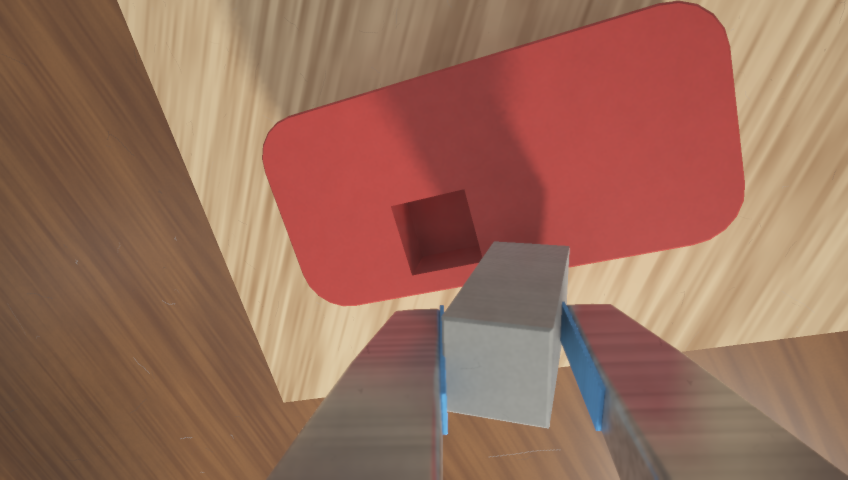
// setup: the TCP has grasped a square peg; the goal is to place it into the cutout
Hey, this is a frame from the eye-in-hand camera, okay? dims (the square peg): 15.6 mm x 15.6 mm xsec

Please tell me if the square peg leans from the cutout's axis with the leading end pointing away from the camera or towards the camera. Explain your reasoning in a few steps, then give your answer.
If it were straight, the square peg would be seen about 23° from end-on
It's seen about 21° from end-on
Its back end leans 23 - 21 = 2° towards the camera, so its leading end points away from the camera
Answer: Away
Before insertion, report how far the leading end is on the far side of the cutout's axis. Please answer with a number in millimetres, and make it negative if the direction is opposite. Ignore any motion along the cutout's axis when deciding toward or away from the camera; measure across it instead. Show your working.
Leading end at [530, 278], cutout at [437, 234]
Gap along the axis ≈ 5.9 mm
Pushed straight in, it lands at [530, 267]
Its miss has a component of 8.5 px away from the camera
Scale that way ≈ 4.11 px/mm
Offset = 8.5 / 4.11 = 2.1 mm
Answer: 2.1
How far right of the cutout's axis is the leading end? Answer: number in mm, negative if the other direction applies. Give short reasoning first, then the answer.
Leading end at [530, 278], cutout at [437, 234]
Gap along the axis ≈ 5.9 mm
Pushed straight in, it lands at [530, 267]
Its miss has a component of 98.8 px right
Scale that way ≈ 4.44 px/mm
Offset = 98.8 / 4.44 = 22.3 mm
Answer: 22.3
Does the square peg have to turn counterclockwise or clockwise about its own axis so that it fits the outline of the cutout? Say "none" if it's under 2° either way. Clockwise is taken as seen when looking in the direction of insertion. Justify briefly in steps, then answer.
Across its leading end, its midline runs from [496, 275] to [565, 280]
Matched to the cutout, that would run from [497, 282] to [565, 273]
So it's rolled about 14° clockwise
Answer: Counterclockwise
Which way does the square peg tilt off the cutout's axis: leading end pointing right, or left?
Right
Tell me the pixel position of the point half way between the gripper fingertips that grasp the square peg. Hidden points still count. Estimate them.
[501, 320]
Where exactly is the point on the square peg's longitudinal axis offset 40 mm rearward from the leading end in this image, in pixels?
[495, 372]
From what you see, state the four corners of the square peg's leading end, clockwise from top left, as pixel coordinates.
[496, 242], [567, 247], [564, 313], [495, 306]
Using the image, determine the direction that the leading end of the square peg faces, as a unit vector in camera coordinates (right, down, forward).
[0.32, -0.27, 0.91]
